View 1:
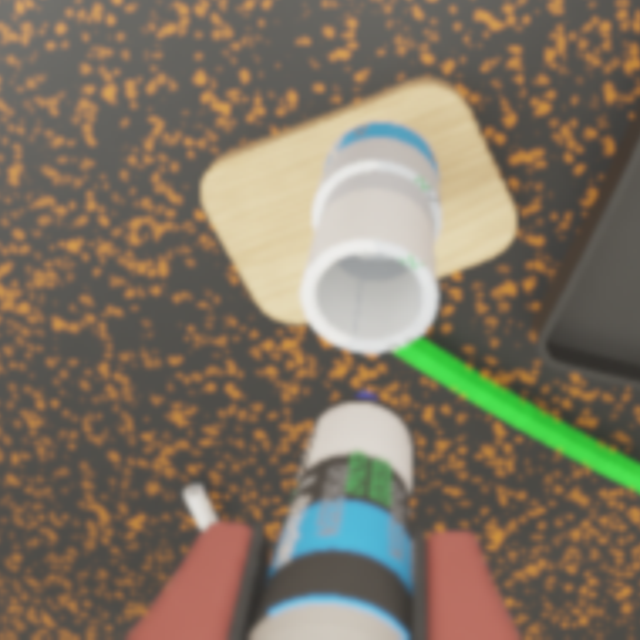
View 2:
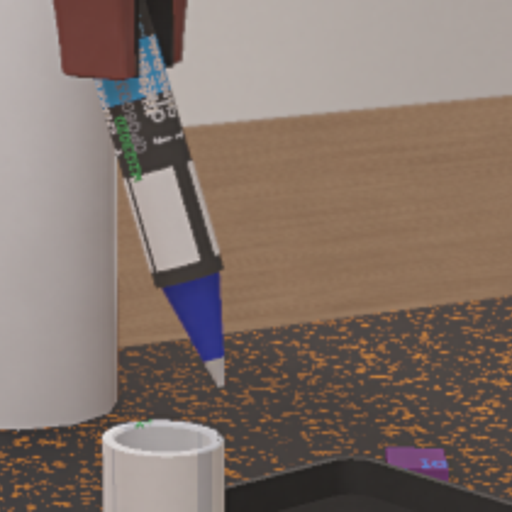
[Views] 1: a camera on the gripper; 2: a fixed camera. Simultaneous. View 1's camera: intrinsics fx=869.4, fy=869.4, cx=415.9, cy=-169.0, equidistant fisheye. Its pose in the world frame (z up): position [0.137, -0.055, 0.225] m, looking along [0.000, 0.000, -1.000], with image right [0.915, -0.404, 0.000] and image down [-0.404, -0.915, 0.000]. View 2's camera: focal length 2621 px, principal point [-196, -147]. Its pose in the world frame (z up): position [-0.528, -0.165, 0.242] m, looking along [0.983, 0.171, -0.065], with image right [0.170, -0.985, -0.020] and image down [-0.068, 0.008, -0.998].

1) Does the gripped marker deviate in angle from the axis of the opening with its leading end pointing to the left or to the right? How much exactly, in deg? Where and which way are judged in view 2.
Right, 15.9 degrees
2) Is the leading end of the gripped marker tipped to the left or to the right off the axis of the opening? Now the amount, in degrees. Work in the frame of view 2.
Right, 15.9 degrees
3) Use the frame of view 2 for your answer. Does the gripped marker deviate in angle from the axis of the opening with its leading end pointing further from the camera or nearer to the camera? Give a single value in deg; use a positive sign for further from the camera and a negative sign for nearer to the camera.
-8.6
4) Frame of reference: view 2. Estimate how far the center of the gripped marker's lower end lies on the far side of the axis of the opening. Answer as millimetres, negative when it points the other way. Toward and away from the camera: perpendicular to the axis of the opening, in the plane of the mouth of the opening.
-7
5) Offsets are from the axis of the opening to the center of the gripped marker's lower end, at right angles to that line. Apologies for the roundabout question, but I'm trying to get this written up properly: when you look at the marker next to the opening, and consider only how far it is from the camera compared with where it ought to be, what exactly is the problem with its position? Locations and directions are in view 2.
It's too close to the camera
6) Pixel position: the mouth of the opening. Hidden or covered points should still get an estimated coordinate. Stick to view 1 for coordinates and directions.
[369, 299]
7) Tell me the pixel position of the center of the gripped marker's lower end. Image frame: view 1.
[367, 394]
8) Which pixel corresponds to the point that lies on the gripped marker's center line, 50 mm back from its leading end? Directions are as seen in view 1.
[353, 495]
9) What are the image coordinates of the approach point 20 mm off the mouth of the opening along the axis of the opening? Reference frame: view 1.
[363, 350]
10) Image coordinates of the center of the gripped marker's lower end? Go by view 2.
[221, 386]
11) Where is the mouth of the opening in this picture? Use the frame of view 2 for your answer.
[163, 437]
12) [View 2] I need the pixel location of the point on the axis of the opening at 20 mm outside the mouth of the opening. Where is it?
[162, 354]
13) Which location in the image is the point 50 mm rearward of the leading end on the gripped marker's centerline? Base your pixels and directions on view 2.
[160, 178]
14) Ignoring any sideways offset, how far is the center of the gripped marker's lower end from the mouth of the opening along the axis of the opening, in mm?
14 mm
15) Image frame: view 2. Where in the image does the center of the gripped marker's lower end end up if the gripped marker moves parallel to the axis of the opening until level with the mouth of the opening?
[222, 446]
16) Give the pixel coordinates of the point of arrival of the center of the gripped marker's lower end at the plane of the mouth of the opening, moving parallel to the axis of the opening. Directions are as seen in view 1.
[370, 356]
